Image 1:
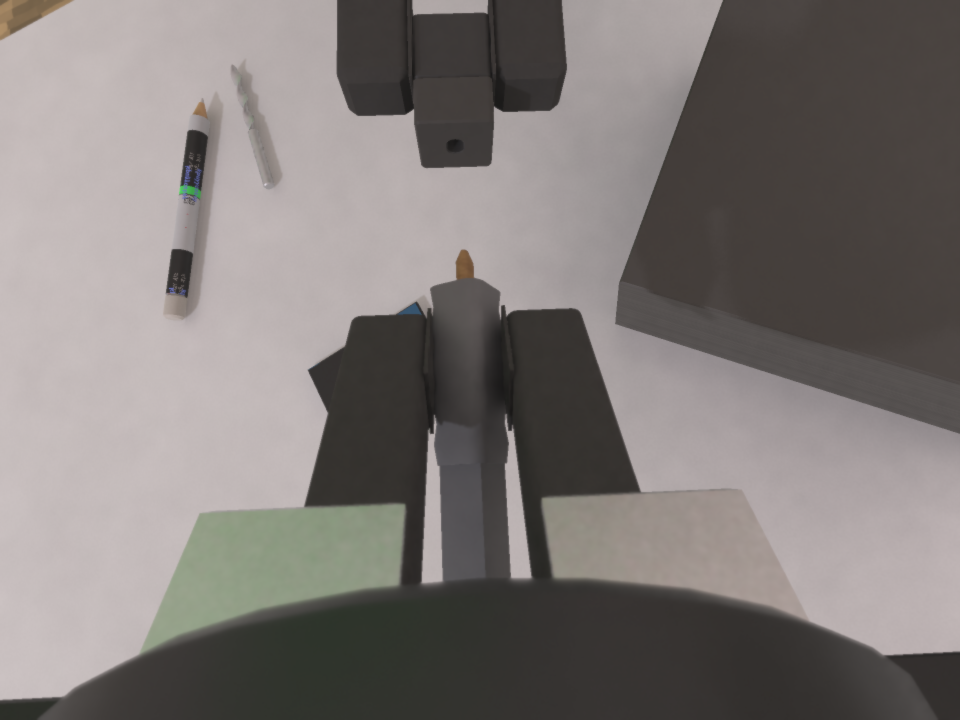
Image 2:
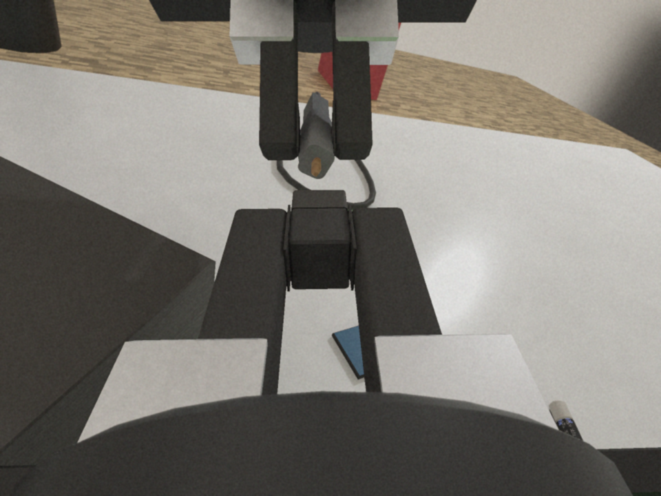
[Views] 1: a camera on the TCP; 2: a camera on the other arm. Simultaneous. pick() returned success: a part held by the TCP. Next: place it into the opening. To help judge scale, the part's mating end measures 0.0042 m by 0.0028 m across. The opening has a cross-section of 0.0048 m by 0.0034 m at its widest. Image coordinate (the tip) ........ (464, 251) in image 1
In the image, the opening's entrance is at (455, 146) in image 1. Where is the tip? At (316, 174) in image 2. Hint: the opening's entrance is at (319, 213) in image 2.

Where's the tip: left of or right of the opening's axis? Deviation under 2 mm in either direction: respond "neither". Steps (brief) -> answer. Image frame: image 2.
Tip at (316, 174), opening at (319, 213)
Gap along the axis ≈ 22.6 mm
Pushed straight in, it lands at (316, 211)
Its miss has a component of 3.3 px left
Scale that way ≈ 3.35 px/mm
Offset = 3.3 / 3.35 = 1.0 mm
Answer: neither
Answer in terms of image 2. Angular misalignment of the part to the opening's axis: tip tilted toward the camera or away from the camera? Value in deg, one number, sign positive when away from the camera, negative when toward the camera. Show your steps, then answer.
Tip at (316, 174)
50 mm back along its center line: (315, 115)
If it were straight, that would be at (316, 120)
The difference has a component of 5.1 px toward the camera
At about 2.23 px/mm, that's 5.1 / 2.23 = 2.3 mm
Its rear end leans asin(2.3 / 50) = 3° that way, so its tip points away from the camera
Answer: 3
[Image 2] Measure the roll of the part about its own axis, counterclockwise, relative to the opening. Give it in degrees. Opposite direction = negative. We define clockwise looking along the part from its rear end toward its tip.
29
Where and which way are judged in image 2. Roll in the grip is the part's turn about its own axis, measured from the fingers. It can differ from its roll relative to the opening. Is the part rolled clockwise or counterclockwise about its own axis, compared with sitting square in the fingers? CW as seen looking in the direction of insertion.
Counterclockwise
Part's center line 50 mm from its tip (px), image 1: (475, 518)
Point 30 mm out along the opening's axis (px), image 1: (460, 288)
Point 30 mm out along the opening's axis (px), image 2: (318, 166)
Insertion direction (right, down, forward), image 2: [0.03, 0.64, -0.77]
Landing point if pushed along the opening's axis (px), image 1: (460, 144)
